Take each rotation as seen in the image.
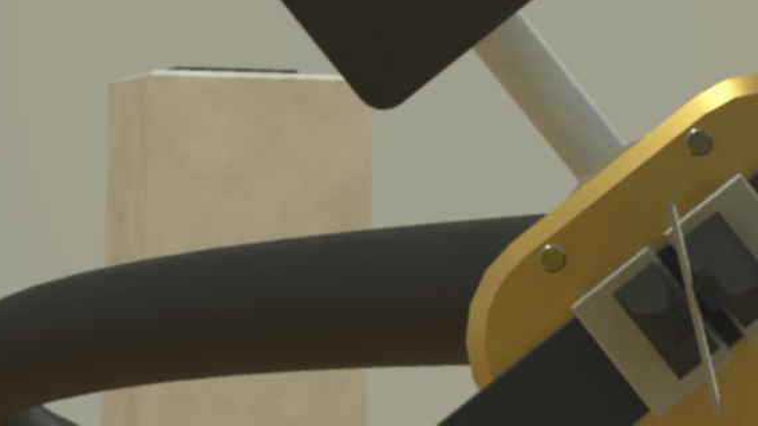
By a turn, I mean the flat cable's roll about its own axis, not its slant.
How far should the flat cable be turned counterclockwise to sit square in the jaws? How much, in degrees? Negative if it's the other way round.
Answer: 26
